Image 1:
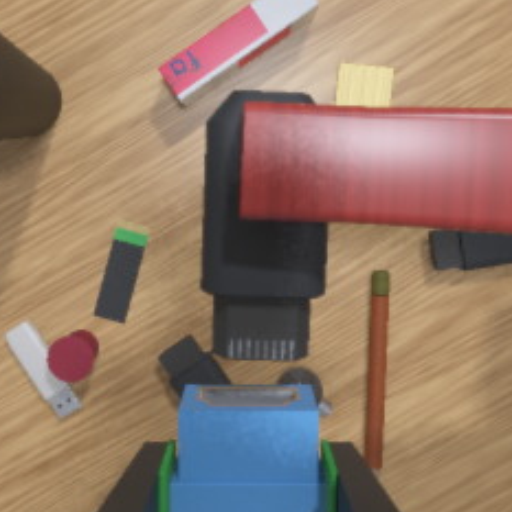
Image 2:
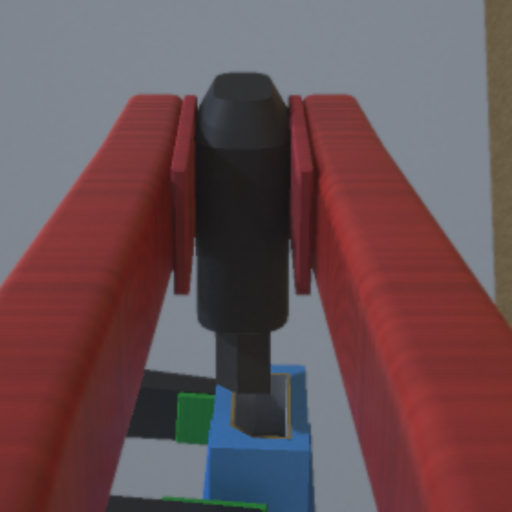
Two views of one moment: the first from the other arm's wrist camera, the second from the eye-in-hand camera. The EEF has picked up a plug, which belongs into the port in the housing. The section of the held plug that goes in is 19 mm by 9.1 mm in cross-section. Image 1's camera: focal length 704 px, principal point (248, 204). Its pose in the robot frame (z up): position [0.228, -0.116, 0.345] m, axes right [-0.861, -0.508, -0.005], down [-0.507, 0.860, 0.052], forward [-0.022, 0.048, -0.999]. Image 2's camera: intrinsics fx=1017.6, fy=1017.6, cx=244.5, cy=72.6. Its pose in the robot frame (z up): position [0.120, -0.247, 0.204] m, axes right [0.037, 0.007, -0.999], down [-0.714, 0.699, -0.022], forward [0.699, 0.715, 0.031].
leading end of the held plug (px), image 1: (259, 354)
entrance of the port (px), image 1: (248, 396)
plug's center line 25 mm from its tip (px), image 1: (264, 227)
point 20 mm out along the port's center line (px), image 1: (248, 298)
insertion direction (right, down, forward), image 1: [0.00, 1.00, 0.05]
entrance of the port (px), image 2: (261, 403)
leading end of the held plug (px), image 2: (242, 362)
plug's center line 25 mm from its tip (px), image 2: (242, 232)
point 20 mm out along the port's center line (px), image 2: (263, 302)
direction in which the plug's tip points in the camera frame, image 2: [0.00, 0.95, 0.30]
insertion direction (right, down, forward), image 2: [-0.02, 0.97, 0.26]
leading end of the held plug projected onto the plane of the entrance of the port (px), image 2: (241, 410)
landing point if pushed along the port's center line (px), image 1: (259, 402)
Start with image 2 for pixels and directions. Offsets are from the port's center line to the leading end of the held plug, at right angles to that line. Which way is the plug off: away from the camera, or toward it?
toward
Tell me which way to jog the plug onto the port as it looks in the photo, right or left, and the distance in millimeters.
Right, 3.4 millimeters
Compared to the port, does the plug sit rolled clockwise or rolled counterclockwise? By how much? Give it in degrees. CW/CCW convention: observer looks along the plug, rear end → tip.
1.8° counterclockwise
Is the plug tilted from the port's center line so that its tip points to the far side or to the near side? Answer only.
far side
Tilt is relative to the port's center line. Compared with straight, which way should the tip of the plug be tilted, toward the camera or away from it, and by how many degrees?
Toward the camera, 2.2°
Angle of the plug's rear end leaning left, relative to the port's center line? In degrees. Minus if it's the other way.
1.0
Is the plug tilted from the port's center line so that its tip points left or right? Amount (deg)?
1.0° right
